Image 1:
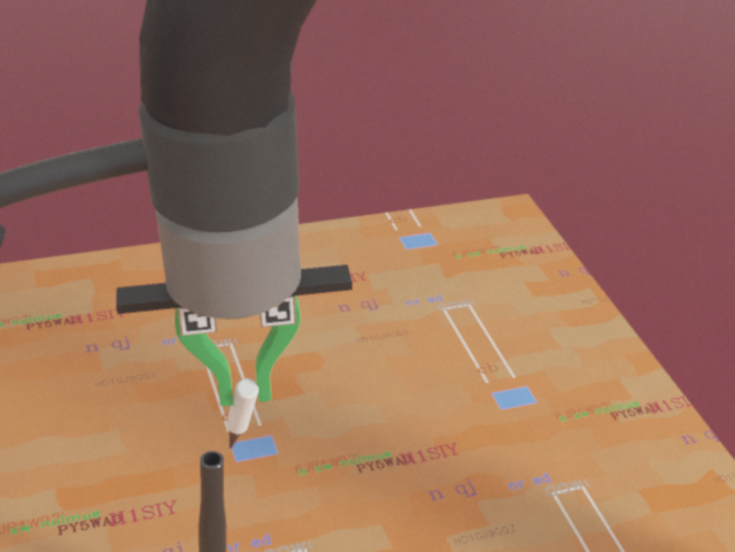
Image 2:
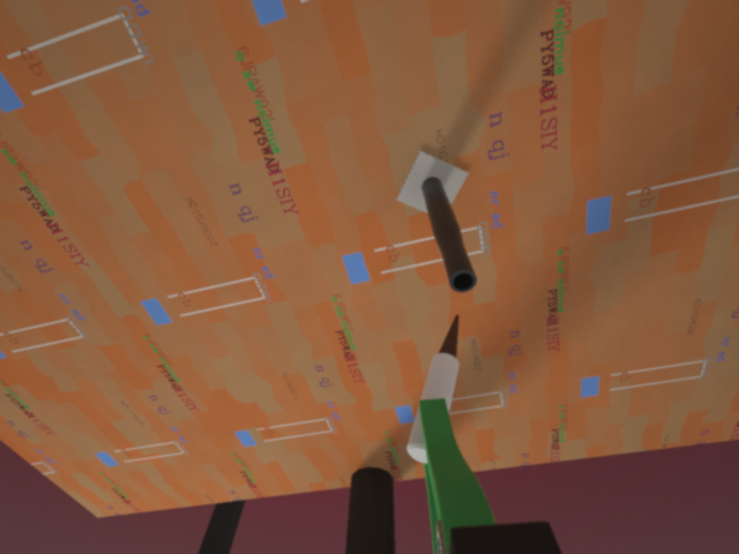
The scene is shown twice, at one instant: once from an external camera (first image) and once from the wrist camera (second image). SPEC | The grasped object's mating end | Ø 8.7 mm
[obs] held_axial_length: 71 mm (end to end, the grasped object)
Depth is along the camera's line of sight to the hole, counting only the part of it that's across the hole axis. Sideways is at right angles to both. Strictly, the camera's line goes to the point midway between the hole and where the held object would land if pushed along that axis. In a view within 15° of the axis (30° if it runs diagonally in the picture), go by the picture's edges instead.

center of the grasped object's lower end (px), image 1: (230, 447)
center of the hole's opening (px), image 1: (211, 459)
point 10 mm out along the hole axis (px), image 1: (211, 447)
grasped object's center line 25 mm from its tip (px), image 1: (236, 427)
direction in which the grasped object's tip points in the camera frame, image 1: [-0.22, 0.54, 0.81]
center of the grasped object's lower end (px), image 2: (457, 315)
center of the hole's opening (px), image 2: (463, 281)
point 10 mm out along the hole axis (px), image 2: (466, 293)
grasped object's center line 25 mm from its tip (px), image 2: (447, 354)
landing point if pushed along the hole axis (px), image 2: (452, 299)
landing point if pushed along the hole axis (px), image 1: (230, 464)

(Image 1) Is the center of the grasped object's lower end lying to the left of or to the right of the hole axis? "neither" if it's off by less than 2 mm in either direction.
right

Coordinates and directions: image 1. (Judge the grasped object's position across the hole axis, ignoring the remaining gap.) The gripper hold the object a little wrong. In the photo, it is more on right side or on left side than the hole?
Right side

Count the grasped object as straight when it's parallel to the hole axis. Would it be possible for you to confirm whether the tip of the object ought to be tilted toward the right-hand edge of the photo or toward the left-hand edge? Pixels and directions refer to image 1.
It ought to be tilted toward the right-hand edge.

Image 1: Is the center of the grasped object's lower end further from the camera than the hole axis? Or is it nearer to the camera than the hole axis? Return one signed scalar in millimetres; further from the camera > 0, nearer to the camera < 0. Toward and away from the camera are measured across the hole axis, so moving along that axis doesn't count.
-4.2

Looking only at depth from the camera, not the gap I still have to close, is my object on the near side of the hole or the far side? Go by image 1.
It's on the near side.

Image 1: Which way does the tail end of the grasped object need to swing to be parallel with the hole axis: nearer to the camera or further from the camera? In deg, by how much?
18° further

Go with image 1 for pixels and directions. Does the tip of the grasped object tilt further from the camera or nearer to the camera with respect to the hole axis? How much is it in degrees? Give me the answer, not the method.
18° further
